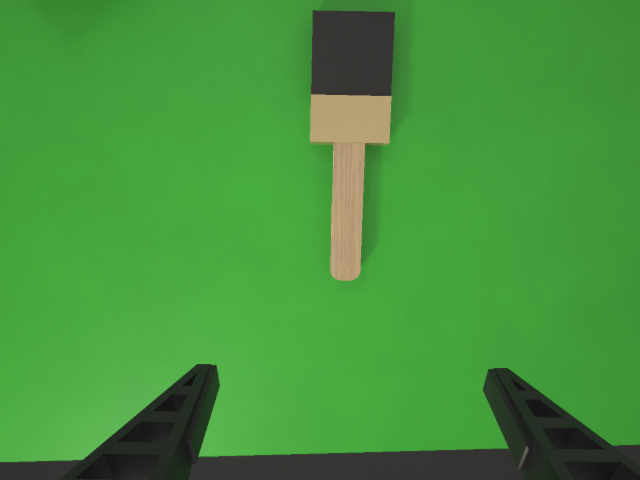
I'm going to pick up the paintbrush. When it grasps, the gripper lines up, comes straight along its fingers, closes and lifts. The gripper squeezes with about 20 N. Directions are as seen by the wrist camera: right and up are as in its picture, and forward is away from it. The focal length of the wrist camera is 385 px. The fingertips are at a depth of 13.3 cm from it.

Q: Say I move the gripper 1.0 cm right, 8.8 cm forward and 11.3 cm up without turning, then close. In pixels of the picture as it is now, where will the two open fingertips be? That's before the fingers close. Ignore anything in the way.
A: [275, 124] and [435, 125]

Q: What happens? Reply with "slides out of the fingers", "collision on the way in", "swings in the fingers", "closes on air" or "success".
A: success

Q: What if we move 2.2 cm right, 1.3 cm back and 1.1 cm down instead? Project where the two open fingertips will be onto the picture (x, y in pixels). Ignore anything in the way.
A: [279, 423] and [574, 428]

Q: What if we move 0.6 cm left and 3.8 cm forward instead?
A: [228, 345] and [435, 347]

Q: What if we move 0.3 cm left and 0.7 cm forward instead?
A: [214, 368] and [467, 371]

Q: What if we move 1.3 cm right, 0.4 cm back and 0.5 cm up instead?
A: [255, 363] and [529, 367]
